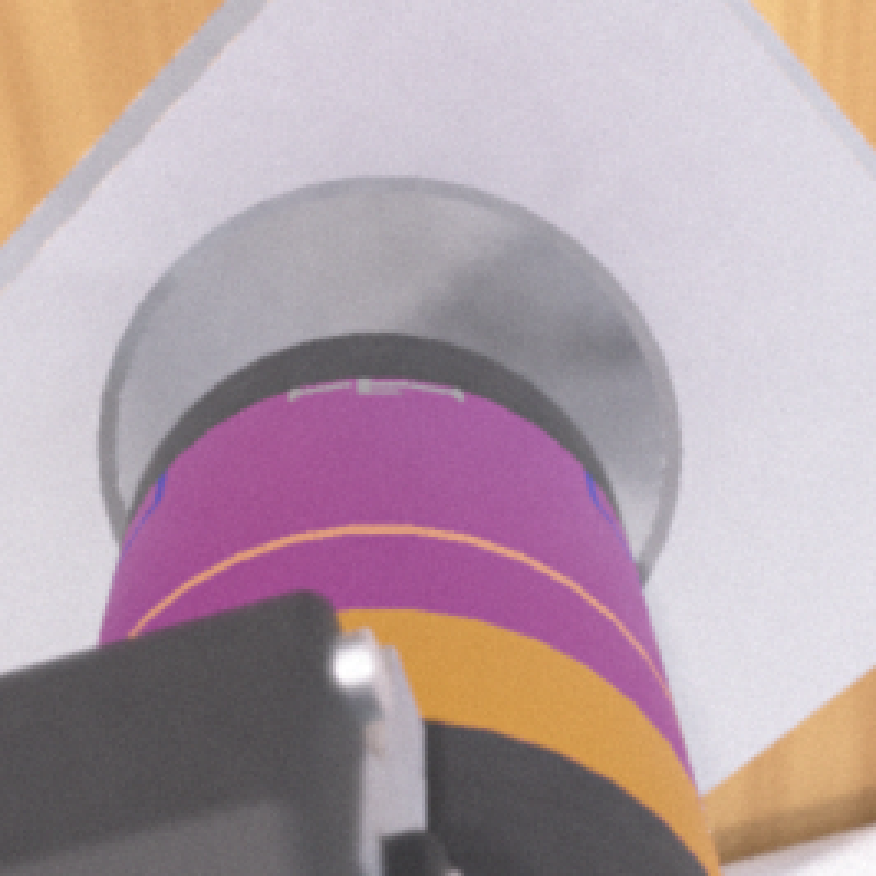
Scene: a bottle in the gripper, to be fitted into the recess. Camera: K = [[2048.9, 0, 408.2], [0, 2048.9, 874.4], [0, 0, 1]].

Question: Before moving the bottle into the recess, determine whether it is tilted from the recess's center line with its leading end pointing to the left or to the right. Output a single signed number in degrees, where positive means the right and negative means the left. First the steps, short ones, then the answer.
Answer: Leading end at (375, 573)
10 mm back along its center line: (375, 612)
If it were straight, that would be at (372, 615)
The difference has a component of 3.3 px to the right
At about 9.37 px/mm, that's 3.3 / 9.37 = 0.4 mm
Its back end leans asin(0.4 / 10) = 2° that way, so its leading end points to the left
So: -2

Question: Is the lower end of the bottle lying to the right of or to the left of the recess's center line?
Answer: Left

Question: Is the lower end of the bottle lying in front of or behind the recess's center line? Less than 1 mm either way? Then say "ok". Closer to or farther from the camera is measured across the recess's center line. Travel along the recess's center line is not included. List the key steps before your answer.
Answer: Leading end at (375, 573), recess at (389, 471)
Gap along the axis ≈ 12.5 mm
Pushed straight in, it lands at (378, 523)
Its miss has a component of 53.2 px away from the viewer
Scale that way ≈ 8.04 px/mm
Offset = 53.2 / 8.04 = 6.6 mm
So: Behind
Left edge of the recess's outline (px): (115, 453)
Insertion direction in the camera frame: [0.02, -0.57, 0.82]
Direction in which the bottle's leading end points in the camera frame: [-0.02, -0.54, 0.84]
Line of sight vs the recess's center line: 24°
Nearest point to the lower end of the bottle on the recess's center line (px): (386, 518)
